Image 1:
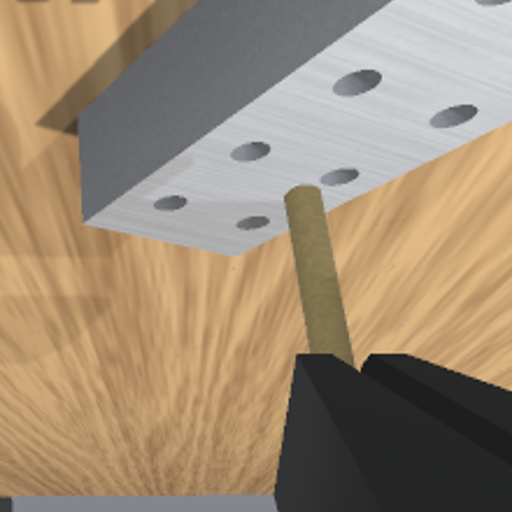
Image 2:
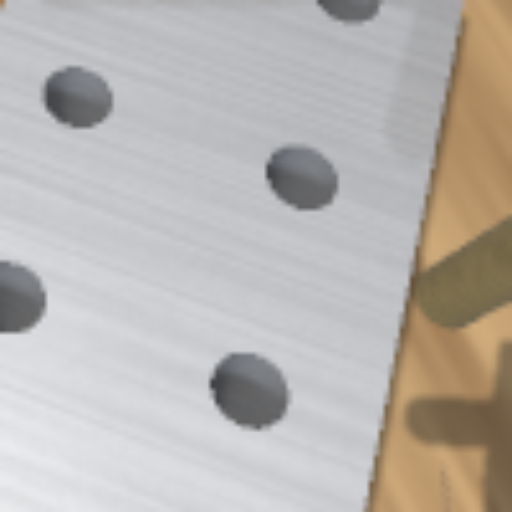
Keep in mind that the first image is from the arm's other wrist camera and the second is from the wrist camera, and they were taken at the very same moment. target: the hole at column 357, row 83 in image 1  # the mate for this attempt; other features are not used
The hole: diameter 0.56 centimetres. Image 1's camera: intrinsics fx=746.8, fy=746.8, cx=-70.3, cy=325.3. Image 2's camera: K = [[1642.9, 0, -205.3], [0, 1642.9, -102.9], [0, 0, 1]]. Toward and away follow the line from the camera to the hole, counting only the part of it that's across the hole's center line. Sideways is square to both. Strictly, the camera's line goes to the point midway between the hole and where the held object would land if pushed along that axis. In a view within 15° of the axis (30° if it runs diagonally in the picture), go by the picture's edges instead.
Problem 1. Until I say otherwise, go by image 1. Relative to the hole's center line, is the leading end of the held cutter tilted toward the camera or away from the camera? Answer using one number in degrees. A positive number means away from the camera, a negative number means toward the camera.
8
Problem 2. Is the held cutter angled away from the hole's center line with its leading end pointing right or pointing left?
left
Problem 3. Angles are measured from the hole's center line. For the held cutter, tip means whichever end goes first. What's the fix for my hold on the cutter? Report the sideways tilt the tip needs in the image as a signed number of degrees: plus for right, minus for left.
2°
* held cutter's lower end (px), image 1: (301, 192)
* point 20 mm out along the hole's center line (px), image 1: (382, 222)
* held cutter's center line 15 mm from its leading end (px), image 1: (321, 298)
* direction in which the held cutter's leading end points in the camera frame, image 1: [0.07, -0.90, 0.44]
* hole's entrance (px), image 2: (249, 390)
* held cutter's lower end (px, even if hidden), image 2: (443, 298)
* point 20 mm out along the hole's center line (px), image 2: (328, 282)
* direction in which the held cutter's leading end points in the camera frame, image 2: [-0.07, 0.46, 0.88]
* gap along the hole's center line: 16 mm
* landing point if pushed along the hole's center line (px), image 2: (369, 381)
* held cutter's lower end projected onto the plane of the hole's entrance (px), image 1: (286, 85)
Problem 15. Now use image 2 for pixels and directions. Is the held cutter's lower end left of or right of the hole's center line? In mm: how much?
9 mm right
